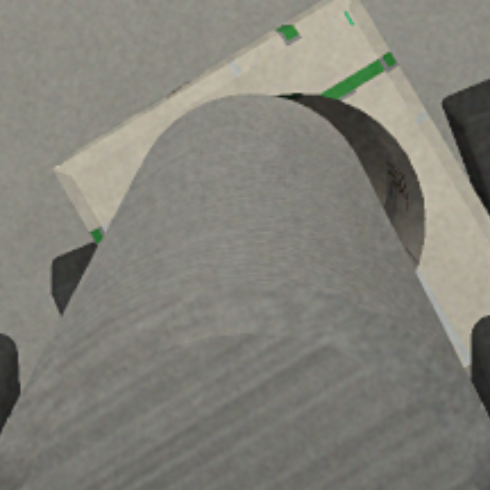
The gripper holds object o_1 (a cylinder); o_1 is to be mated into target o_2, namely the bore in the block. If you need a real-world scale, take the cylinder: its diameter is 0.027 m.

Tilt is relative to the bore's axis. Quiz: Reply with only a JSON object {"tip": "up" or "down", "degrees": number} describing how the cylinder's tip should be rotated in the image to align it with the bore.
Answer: {"tip": "down", "degrees": 3}

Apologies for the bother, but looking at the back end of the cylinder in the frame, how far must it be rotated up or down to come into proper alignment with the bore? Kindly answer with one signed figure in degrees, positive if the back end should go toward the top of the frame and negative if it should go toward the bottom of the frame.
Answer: +3°

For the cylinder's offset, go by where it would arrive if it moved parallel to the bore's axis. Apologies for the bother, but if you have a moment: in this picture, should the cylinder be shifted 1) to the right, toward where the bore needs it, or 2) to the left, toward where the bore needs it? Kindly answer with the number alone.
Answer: 1

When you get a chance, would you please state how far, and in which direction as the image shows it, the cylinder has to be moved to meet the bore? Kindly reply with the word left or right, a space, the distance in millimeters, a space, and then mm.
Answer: right 5.6 mm

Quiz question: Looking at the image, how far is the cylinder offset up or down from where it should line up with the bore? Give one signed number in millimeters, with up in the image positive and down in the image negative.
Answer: +2.0 mm

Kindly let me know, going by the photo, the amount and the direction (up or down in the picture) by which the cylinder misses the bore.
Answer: Up, 2.0 mm
